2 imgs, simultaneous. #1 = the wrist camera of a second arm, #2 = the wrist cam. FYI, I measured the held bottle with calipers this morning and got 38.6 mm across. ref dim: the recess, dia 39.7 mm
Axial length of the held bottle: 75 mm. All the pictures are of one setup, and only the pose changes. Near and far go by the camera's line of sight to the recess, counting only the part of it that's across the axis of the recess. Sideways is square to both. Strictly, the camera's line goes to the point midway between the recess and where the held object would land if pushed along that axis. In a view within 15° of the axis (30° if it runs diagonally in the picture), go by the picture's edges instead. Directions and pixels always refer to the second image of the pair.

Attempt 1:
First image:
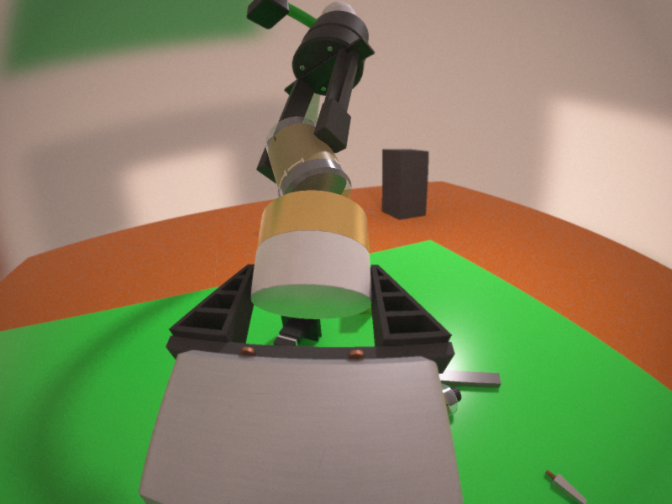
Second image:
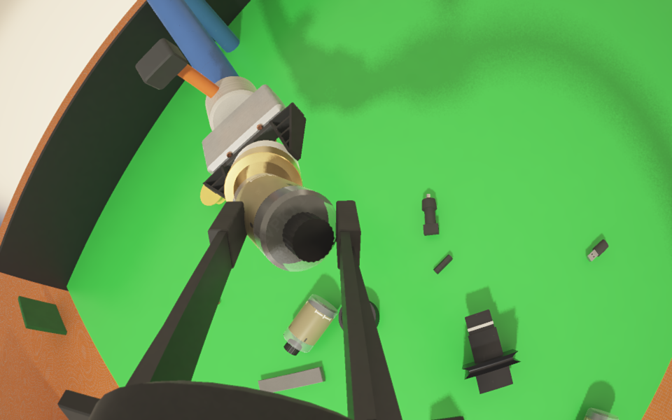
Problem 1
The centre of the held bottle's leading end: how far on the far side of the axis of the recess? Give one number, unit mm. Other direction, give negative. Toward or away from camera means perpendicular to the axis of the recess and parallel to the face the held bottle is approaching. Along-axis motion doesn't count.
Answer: 2.5

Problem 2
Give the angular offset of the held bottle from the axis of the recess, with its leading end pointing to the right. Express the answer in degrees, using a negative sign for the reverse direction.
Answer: -18

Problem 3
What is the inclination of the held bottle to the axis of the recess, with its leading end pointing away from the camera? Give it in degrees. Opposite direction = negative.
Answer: 11

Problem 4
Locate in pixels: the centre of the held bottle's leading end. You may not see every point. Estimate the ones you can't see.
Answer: (262, 204)

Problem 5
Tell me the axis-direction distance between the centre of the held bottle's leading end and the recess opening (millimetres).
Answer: 17.2

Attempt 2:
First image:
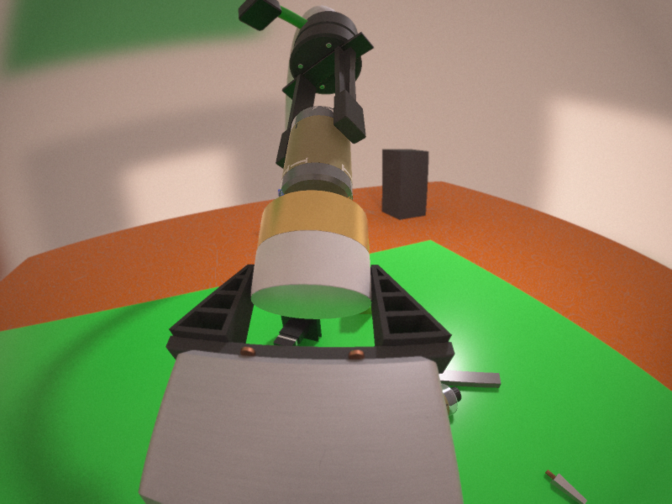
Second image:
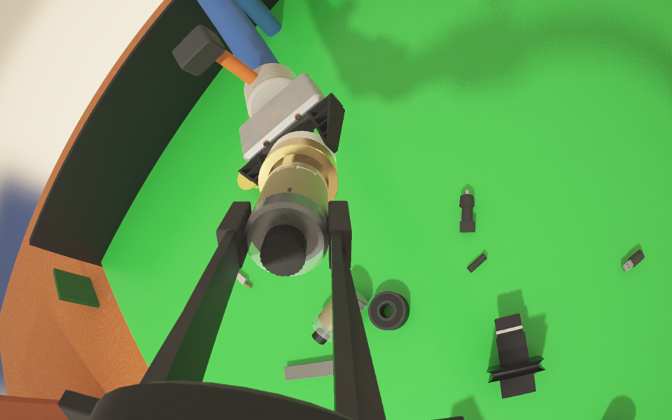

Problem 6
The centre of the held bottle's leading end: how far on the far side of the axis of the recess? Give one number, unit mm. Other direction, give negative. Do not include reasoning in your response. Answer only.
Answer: 0.0

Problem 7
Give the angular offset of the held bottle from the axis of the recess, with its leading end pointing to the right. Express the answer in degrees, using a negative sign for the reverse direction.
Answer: 0

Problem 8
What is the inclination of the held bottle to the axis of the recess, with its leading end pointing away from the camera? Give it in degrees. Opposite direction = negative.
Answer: 0

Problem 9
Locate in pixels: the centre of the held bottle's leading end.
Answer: (296, 191)

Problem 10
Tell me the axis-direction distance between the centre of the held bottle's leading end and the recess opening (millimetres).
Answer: 13.6

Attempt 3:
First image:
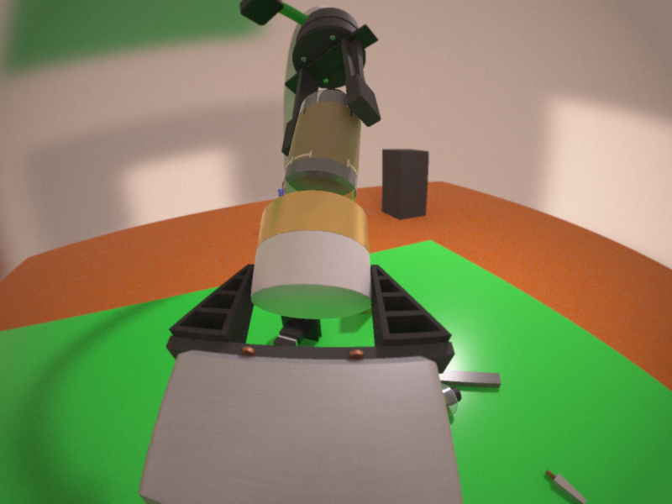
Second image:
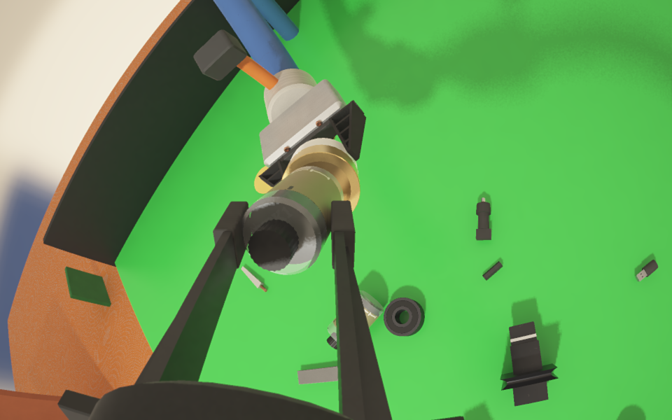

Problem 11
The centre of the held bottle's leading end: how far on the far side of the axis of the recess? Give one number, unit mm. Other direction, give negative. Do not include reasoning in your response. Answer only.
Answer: -1.3

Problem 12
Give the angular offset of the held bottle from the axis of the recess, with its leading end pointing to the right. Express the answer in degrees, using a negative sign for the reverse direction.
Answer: 10

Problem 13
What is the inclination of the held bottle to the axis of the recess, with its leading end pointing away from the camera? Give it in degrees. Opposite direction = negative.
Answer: 2

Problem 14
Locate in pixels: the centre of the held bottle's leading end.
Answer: (312, 196)

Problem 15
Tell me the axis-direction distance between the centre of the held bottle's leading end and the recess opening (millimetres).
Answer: 14.8

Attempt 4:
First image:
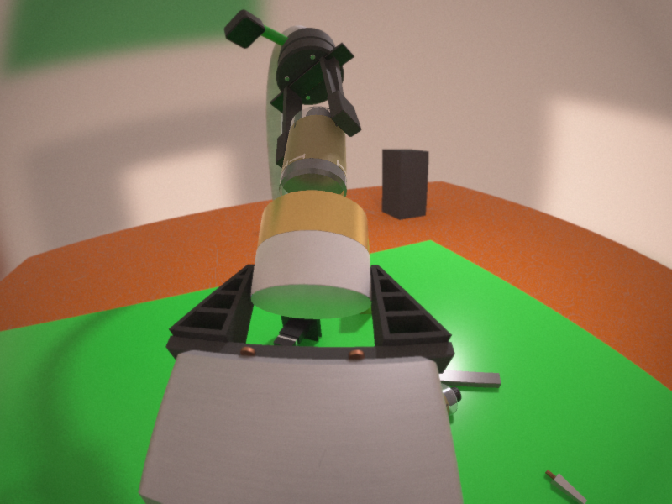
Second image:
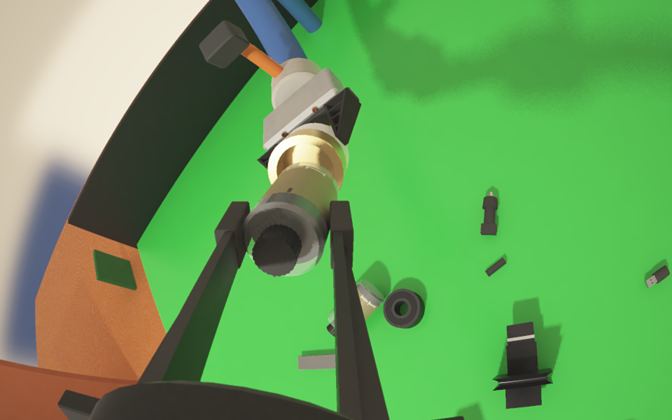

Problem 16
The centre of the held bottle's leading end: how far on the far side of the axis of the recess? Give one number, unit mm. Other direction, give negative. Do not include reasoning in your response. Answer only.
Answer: 0.0

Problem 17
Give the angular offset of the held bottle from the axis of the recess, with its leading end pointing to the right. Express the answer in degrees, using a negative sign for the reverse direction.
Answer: 0

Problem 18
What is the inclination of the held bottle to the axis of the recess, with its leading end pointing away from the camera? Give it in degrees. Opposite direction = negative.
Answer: 0

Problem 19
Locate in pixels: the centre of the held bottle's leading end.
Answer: (307, 191)

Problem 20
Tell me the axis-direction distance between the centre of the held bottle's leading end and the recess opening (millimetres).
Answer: 24.0

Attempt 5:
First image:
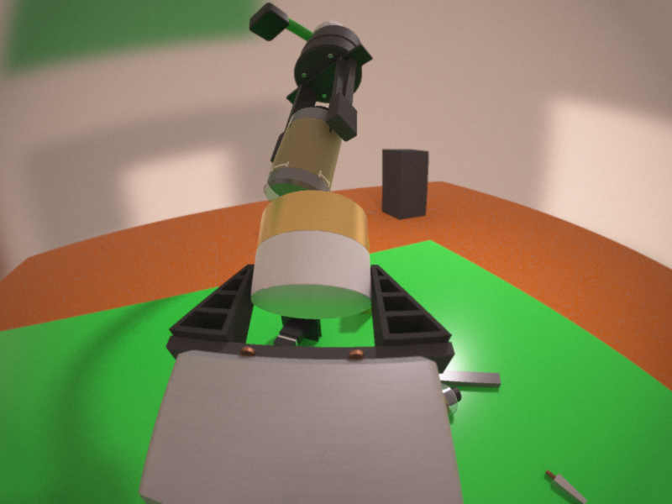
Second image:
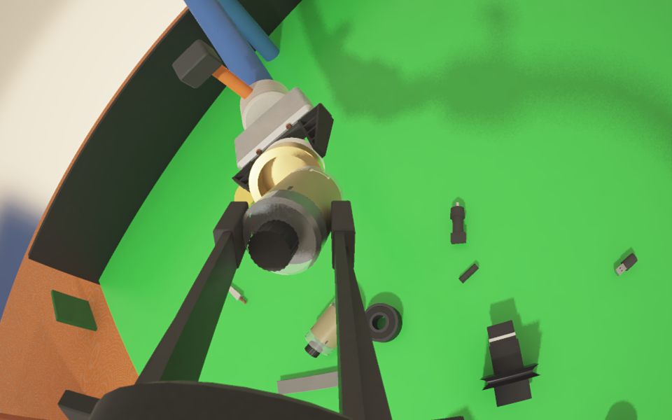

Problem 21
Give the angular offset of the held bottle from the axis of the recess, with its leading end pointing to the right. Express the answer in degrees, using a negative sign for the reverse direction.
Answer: 11

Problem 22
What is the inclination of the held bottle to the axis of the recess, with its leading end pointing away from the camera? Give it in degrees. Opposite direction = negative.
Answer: -4

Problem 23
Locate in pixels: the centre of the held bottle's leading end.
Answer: (312, 195)

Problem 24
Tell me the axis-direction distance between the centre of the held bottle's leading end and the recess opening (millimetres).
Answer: 24.4

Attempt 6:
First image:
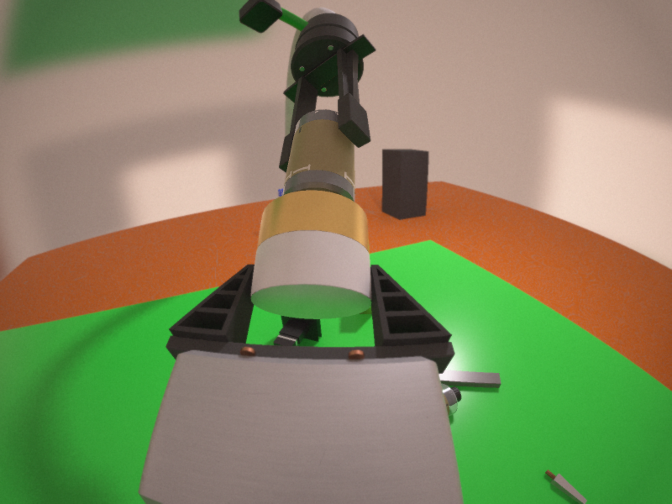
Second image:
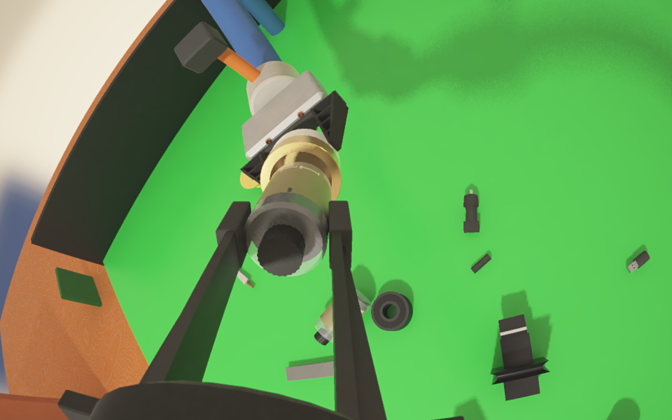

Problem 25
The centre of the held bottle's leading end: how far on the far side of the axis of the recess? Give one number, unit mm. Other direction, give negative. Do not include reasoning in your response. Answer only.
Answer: 2.1

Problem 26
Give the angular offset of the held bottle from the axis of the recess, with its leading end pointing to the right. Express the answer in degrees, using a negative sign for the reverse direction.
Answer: 2

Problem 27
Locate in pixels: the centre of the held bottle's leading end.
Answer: (300, 191)

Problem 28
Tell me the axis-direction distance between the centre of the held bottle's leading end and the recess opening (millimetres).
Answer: 10.8
